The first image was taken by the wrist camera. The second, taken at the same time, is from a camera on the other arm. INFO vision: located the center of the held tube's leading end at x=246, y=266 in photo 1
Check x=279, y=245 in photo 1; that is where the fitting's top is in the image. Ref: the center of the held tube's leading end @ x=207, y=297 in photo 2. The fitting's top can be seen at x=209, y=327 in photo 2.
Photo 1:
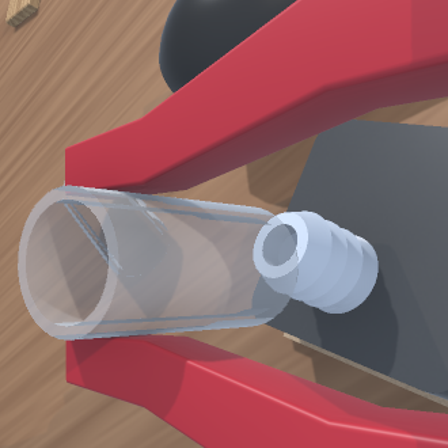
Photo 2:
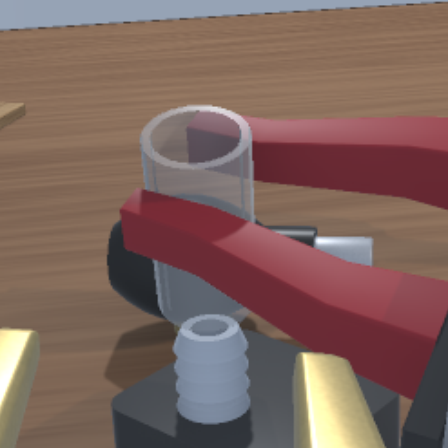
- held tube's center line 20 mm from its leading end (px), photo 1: x=174, y=265
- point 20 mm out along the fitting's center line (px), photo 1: x=208, y=211
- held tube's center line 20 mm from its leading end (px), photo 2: x=202, y=227
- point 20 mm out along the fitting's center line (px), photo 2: x=205, y=248
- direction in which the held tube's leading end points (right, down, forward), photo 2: [0.03, 0.78, 0.62]
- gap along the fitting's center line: 12.2 mm
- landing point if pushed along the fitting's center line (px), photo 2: x=210, y=346
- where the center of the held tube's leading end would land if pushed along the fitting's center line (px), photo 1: x=289, y=285
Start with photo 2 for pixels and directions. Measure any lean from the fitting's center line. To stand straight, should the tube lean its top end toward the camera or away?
away
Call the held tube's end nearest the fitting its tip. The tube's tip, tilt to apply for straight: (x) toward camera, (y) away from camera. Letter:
x
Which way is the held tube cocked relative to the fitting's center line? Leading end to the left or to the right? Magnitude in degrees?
1° right
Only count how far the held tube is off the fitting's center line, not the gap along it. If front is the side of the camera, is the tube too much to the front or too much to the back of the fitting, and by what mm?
Too much to the front, 9.3 mm.
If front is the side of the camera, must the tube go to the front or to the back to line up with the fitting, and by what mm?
To the back, 9.3 mm.
